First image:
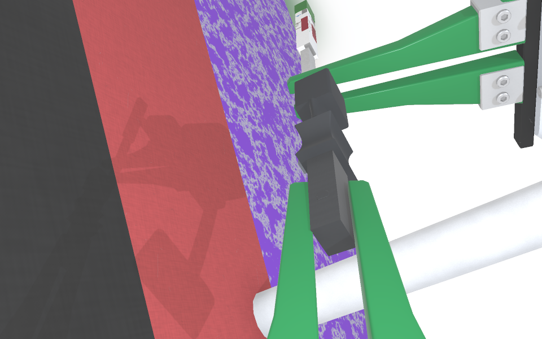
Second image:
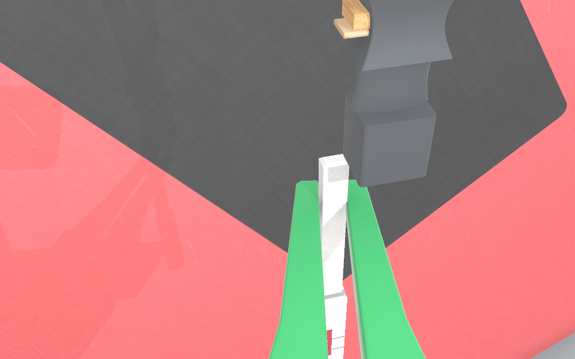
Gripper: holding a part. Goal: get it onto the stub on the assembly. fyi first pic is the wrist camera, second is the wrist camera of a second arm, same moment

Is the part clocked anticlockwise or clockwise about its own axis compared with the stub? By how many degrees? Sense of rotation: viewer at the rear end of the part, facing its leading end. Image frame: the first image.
clockwise, 1 deg

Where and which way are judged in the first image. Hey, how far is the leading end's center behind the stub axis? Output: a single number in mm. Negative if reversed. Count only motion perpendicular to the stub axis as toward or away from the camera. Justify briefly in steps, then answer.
The first image: leading end at (319, 91), stub at (312, 116)
The second image: leading end at (383, 164), stub at (334, 158)
Let g be the gap along the axis, d the offset away from the first image's camera, and s the offset to the right in the first image
s ≈ 3.8 mm
In the first image it looks -9.1 mm out along the axis: 0.56 g + 0.83 d - 0.01 s = -9.1
In the second image it looks -1.2 mm out along the axis: 0.79 g + 0.04 d - 0.62 s = -1.2
Solving: g = 2.1 mm, d = -12.3 mm
Answer: -12.3

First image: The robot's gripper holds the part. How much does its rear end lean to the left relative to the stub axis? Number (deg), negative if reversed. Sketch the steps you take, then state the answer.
Leading end at (319, 91)
50 mm back along its center line: (328, 176)
If it were straight, that would be at (328, 176)
The difference has a component of 0.0 px to the left
At about 3.24 px/mm, that's 0.0 / 3.24 = 0.0 mm
Its rear end leans asin(0.0 / 50) = 0° that way
Answer: 0

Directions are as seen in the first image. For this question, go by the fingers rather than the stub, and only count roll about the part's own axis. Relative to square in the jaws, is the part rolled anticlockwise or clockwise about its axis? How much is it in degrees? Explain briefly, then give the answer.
Across its leading end, its midline runs from (303, 99) to (336, 84)
Square in the fingers, that would run from (301, 92) to (338, 91)
So it's rolled about 25° anticlockwise
Answer: anticlockwise, 25 deg

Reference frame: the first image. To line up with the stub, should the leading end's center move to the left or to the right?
left

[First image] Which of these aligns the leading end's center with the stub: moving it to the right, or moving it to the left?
left
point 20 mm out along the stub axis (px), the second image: (336, 90)
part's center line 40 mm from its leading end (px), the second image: (400, 6)
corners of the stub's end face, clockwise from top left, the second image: (323, 157), (342, 153), (345, 159), (325, 163)
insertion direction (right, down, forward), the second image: [0.03, 0.76, 0.65]
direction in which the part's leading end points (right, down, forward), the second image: [0.03, 0.76, 0.65]
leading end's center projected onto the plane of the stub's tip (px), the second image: (382, 171)
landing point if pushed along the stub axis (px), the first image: (319, 89)
